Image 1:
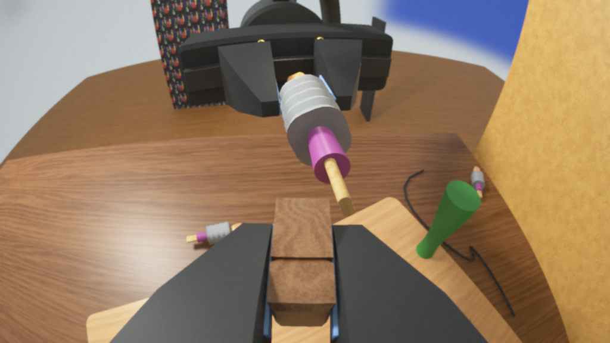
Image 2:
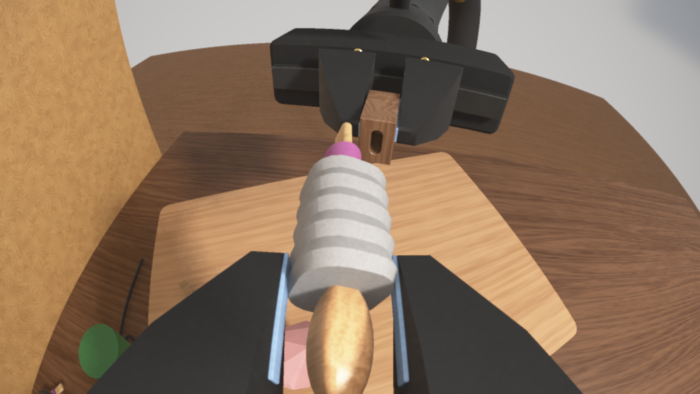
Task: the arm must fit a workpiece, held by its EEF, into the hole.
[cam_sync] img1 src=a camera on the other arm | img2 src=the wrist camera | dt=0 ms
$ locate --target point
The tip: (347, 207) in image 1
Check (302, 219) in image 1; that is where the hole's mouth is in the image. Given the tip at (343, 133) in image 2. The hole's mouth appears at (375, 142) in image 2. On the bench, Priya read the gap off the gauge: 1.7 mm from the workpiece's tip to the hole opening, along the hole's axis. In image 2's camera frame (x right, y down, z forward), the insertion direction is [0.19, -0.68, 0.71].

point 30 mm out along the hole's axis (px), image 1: (303, 149)
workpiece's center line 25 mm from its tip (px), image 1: (325, 149)
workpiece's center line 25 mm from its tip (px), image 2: (341, 178)
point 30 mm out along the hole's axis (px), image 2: (363, 198)
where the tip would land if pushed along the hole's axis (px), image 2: (344, 130)
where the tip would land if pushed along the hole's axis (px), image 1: (347, 212)

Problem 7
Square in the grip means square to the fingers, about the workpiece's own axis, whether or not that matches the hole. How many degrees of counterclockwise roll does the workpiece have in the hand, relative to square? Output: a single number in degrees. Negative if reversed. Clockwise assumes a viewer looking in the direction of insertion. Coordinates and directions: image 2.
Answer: -21.7

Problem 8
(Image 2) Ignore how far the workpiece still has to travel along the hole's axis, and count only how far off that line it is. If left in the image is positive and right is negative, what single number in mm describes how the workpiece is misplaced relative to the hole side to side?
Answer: +12.5 mm

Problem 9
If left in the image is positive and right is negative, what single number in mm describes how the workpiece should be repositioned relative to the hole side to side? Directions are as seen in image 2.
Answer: -12.5 mm

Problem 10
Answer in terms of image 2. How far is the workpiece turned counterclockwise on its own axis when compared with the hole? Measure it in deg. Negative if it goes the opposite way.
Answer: -21.7

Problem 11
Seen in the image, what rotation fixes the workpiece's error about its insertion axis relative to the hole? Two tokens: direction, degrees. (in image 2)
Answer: anticlockwise 21.7

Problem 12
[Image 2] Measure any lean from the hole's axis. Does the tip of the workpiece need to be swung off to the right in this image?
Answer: Yes.

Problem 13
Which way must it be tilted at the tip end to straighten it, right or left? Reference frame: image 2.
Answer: right
